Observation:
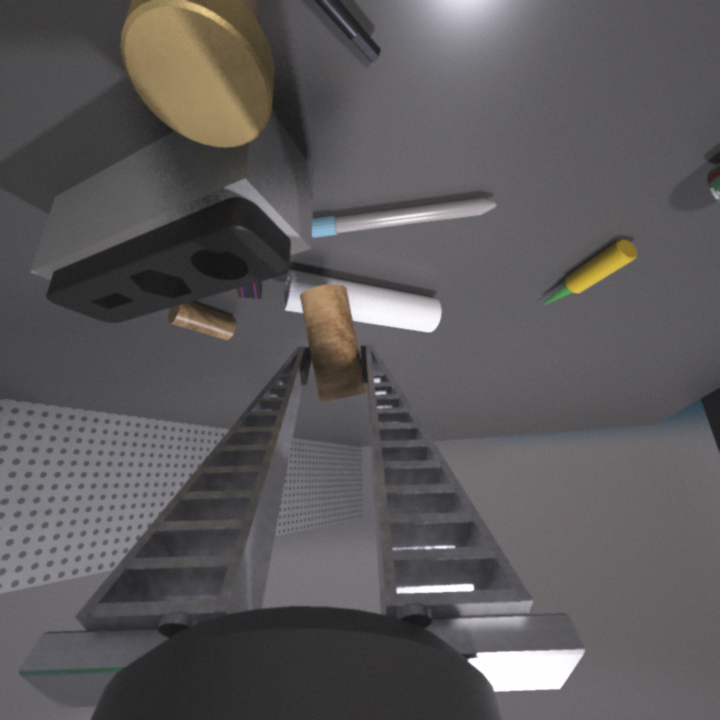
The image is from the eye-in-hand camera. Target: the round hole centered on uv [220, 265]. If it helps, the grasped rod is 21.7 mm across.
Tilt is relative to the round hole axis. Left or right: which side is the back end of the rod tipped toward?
Right

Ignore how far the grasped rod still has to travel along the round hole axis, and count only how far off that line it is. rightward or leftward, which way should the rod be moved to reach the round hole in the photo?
leftward

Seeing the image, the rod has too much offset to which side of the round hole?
The right

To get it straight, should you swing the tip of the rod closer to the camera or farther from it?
farther

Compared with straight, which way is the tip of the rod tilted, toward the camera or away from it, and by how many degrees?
Toward the camera, 10°

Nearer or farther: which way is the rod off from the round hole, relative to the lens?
Farther
